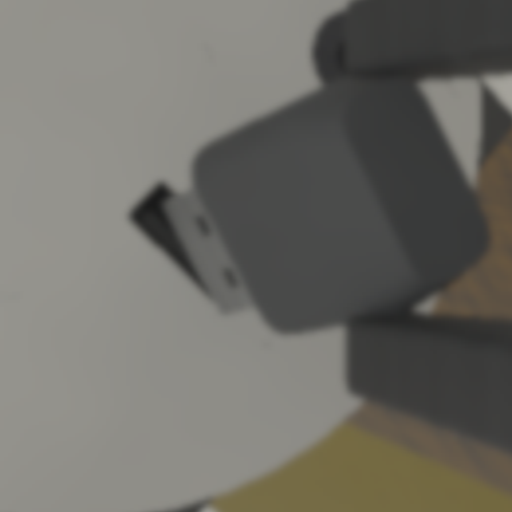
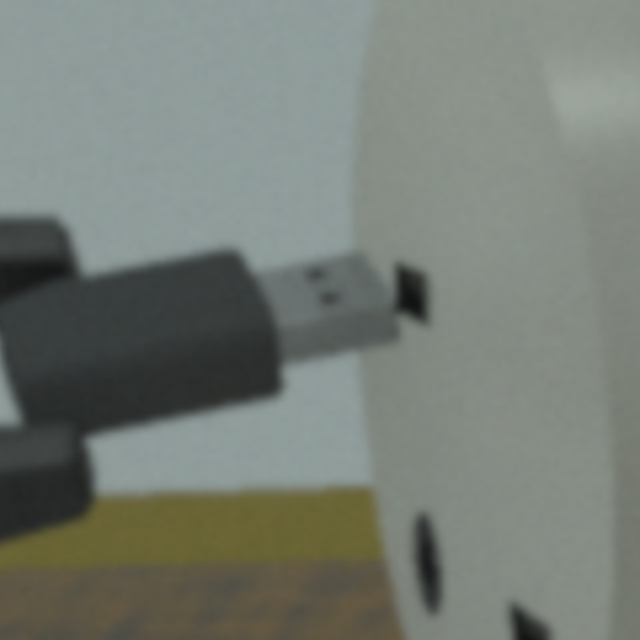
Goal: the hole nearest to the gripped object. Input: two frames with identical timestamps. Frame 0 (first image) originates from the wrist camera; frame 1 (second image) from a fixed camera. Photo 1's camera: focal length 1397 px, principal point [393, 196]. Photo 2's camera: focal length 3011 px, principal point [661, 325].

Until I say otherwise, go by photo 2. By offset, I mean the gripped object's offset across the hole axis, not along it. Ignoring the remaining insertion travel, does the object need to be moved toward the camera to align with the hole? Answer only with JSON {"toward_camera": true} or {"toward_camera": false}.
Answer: {"toward_camera": true}

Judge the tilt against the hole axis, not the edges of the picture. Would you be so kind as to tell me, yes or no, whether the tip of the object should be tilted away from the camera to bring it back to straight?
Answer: Yes

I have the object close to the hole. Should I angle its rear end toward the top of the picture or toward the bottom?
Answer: Top
